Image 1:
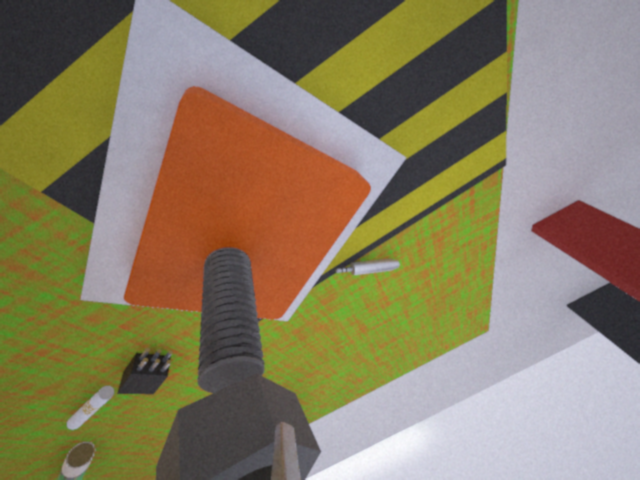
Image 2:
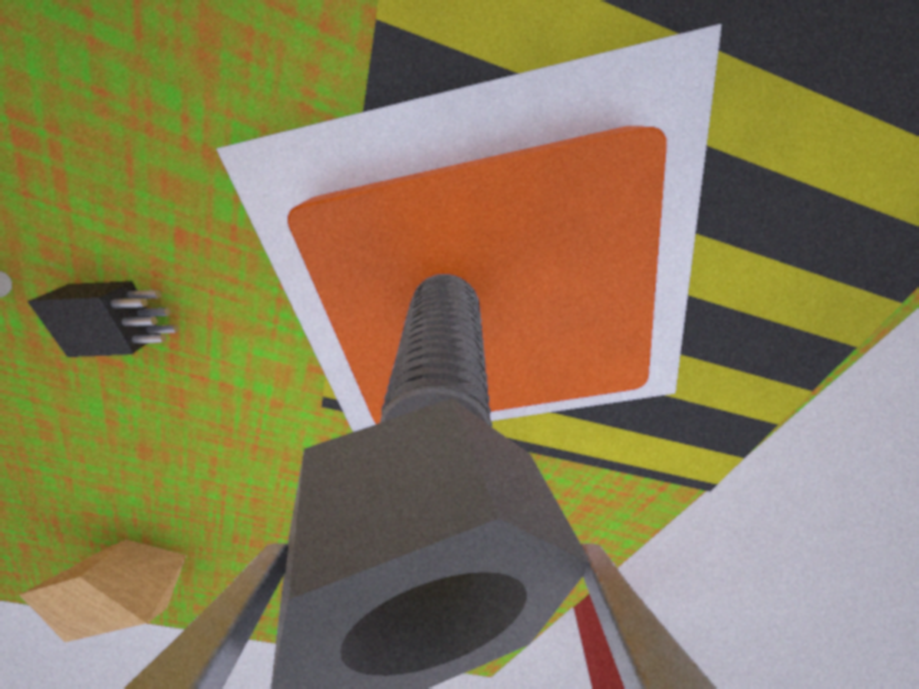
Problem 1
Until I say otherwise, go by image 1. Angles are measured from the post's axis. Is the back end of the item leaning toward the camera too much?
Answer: Yes
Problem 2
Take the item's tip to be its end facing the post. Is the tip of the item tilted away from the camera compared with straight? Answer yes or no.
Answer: yes
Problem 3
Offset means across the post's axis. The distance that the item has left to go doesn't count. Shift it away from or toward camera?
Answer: Toward
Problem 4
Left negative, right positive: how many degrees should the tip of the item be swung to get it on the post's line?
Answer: 9°
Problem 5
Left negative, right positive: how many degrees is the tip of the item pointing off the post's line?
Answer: -9°
